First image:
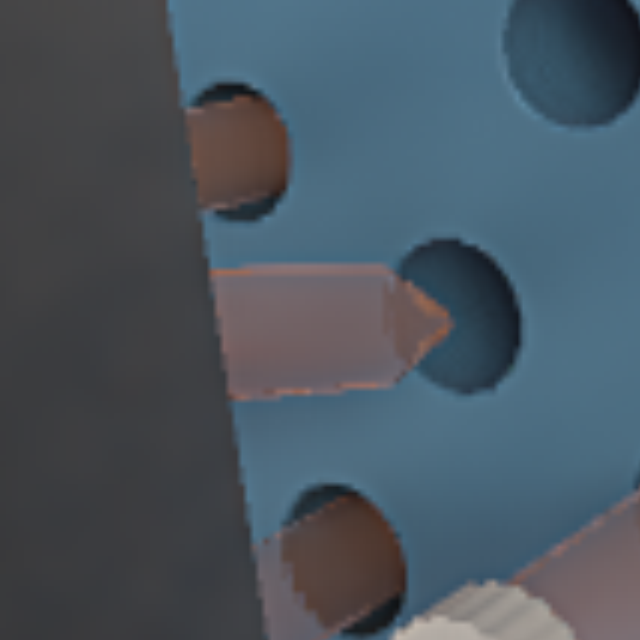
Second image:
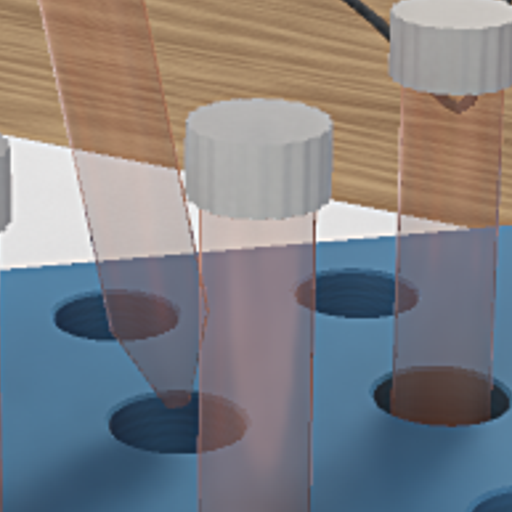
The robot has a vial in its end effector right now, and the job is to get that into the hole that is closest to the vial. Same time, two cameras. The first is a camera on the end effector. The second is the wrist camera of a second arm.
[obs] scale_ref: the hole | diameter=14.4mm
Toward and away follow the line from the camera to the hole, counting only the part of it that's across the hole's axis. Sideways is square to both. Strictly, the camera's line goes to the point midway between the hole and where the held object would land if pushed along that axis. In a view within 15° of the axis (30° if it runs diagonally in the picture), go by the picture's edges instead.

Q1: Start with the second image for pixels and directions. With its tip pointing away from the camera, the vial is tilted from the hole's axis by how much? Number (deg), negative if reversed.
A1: -3

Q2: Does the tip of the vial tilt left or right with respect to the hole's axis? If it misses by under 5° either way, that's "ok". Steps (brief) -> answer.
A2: Tip at [177, 402]
30 mm back along its center line: [119, 131]
If it were straight, that would be at [178, 130]
The difference has a component of 59.0 px left
At about 9.9 px/mm, that's 59.0 / 9.9 = 6.0 mm
Its back end leans asin(6.0 / 30) = 12° that way, so its tip points right
Final answer: right
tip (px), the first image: [439, 322]
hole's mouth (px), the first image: [451, 317]
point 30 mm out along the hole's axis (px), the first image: [257, 399]
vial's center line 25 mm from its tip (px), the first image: [253, 332]
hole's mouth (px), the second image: [177, 421]
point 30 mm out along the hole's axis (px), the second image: [178, 150]
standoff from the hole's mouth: 2.1 mm
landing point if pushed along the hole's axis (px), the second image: [177, 421]
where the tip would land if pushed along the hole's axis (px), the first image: [451, 317]
